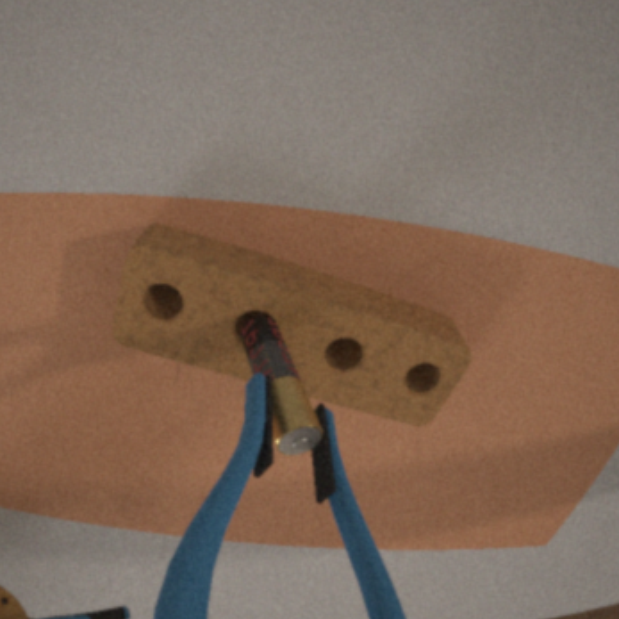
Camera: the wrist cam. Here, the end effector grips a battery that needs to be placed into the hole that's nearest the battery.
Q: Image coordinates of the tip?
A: [259, 331]
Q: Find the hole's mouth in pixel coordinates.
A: [255, 329]
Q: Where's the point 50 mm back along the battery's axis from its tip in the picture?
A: [300, 441]
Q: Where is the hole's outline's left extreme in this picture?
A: [235, 328]
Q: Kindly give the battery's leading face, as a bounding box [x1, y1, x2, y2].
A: [239, 316, 278, 346]
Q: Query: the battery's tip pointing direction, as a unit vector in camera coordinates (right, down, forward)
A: [-0.24, -0.68, 0.69]
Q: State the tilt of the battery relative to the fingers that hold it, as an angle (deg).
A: 17°
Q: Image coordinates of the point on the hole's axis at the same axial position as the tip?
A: [255, 332]
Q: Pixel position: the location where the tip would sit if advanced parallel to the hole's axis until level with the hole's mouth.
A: [259, 328]
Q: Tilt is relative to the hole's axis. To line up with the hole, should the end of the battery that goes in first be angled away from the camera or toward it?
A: away
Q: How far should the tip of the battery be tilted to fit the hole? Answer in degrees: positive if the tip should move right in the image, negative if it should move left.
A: +16°
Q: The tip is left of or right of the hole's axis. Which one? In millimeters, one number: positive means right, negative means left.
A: 1.4
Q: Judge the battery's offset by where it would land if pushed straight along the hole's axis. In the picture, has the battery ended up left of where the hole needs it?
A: No
